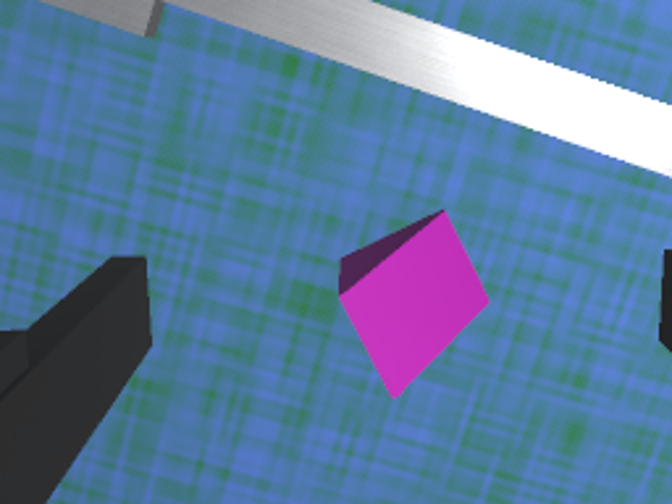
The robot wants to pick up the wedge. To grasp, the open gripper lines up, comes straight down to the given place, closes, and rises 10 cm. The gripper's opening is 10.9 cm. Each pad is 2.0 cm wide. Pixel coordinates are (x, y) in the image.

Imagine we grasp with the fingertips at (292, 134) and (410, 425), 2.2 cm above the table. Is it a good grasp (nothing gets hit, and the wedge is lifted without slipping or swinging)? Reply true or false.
true
